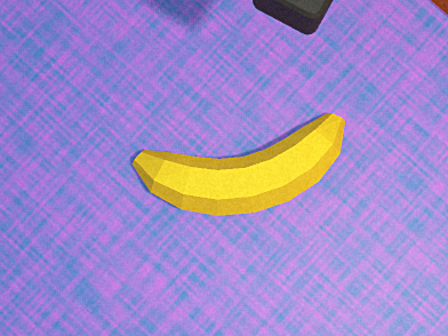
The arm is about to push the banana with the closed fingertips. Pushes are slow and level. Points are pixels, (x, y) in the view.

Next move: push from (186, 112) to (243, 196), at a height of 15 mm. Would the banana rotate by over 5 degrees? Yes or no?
Yes
